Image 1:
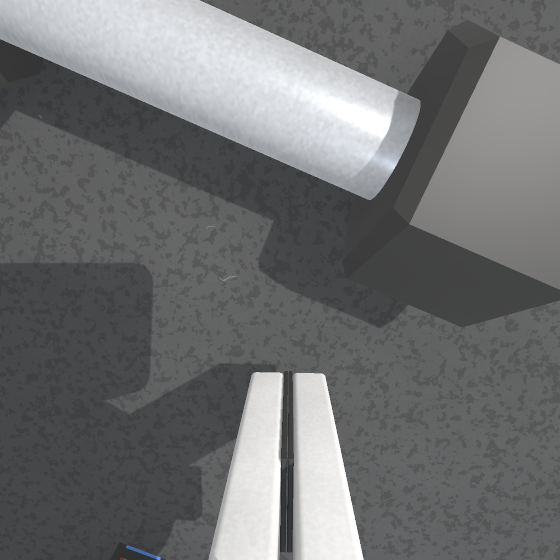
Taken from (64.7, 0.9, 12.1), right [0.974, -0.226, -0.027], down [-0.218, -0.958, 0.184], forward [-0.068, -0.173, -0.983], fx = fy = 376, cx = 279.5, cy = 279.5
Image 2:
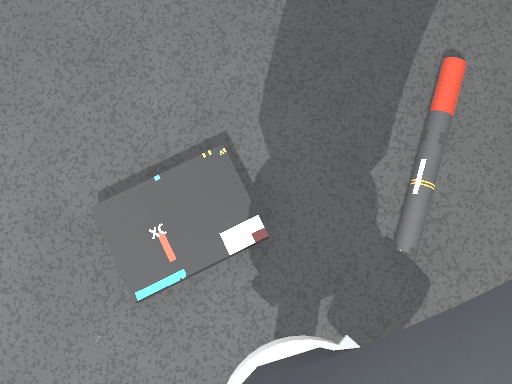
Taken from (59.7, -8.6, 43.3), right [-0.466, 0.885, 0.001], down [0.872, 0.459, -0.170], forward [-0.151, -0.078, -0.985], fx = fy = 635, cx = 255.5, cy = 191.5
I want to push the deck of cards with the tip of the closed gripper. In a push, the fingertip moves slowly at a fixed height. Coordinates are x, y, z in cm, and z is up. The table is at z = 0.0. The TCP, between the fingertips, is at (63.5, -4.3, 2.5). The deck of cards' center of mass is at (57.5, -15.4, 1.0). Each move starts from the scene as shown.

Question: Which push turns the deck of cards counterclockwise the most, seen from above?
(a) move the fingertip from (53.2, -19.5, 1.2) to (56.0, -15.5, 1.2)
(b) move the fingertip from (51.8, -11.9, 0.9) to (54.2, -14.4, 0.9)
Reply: (b)

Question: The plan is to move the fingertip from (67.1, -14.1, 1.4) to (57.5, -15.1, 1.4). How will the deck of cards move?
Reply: It slides, and turns clockwise by about 15° (seen from above).

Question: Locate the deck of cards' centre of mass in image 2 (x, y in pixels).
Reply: (180, 223)

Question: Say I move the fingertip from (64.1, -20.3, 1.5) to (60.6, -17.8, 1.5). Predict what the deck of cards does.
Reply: It slides along with almost no turn.

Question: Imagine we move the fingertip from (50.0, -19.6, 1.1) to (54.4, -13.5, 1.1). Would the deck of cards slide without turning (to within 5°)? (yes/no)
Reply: no

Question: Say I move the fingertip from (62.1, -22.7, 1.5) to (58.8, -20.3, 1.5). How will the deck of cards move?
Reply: It slides, and turns clockwise by about 10° (seen from above).
